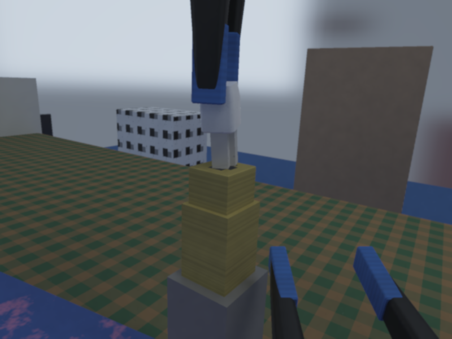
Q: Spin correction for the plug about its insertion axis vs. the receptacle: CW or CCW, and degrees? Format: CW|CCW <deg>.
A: CW 23
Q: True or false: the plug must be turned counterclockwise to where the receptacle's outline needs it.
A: False
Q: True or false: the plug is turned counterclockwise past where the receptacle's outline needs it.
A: True
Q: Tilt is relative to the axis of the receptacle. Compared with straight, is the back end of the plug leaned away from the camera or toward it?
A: Toward the camera
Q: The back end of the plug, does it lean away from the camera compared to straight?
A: No
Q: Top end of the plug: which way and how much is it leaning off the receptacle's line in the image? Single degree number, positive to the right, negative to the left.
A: -5°
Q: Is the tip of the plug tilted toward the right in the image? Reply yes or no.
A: yes
